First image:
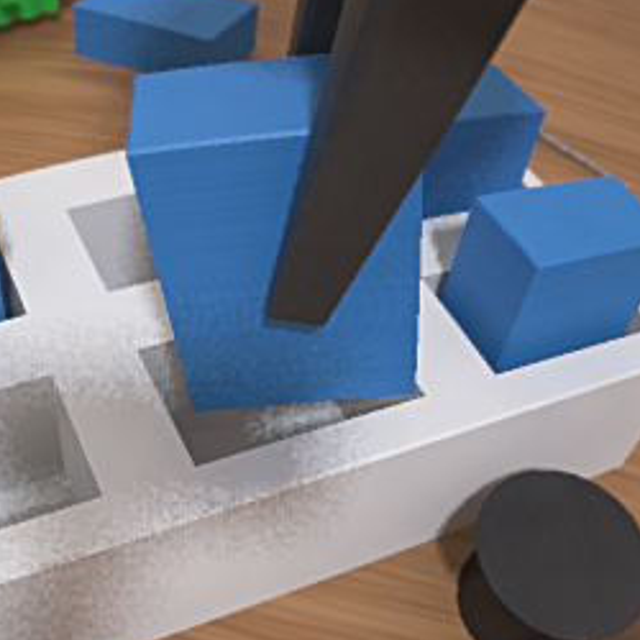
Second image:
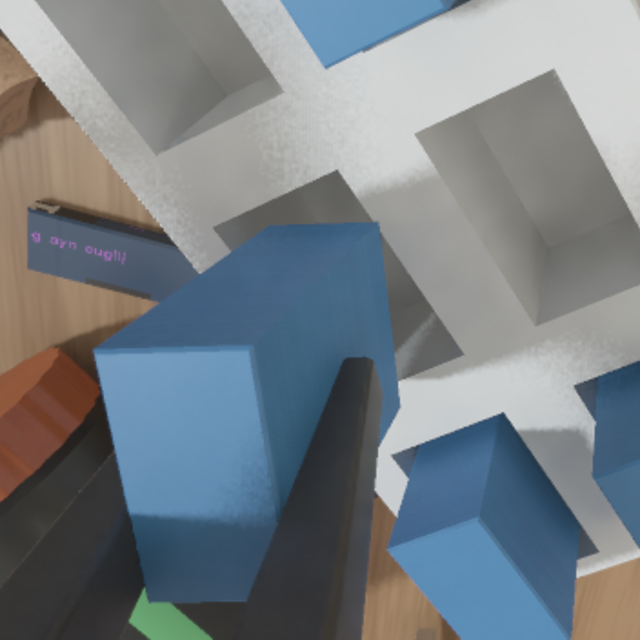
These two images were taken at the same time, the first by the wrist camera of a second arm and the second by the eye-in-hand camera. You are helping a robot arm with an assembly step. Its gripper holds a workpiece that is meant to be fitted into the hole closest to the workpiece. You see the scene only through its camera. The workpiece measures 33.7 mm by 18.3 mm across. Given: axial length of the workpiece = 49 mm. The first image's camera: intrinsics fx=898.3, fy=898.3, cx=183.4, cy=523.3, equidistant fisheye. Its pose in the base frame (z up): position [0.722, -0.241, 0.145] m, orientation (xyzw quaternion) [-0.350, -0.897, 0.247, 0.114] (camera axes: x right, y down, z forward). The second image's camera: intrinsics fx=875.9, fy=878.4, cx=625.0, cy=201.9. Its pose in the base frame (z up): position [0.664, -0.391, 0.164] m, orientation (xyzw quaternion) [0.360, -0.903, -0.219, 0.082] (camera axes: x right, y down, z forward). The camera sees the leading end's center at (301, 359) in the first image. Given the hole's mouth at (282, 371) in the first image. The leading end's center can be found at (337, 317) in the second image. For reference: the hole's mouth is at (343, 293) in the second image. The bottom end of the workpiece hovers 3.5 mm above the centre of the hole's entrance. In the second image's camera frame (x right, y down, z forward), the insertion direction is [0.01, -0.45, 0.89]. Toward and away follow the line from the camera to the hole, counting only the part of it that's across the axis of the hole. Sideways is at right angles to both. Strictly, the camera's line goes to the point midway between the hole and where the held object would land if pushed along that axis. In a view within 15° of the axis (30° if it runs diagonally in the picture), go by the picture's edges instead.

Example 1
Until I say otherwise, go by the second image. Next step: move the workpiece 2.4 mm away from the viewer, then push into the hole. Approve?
Not yet. That move goes the wrong way. Swing the workpiece's rear end 6° to the right and 10° away from the viewer, pivoting on its leading end. Roll it 23° anticlockwise, as seen from its rear end. Shift the workpiece 2.4 mm toward the viewer. Then push it straight in.
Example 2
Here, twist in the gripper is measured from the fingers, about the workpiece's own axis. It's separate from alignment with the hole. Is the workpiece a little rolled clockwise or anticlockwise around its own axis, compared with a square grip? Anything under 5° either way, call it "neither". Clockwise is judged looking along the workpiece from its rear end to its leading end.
neither
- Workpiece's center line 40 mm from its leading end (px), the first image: (276, 151)
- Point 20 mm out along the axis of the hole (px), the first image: (297, 280)
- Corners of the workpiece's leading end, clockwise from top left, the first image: (198, 329), (397, 312), (411, 394), (197, 411)
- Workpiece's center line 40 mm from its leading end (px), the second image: (230, 442)
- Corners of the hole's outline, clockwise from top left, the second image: (212, 227), (337, 169), (464, 354), (348, 401)
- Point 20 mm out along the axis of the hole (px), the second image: (304, 365)
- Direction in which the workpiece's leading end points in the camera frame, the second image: [0.02, -0.27, 0.96]
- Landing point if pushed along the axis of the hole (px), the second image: (343, 306)
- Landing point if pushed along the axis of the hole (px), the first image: (298, 374)
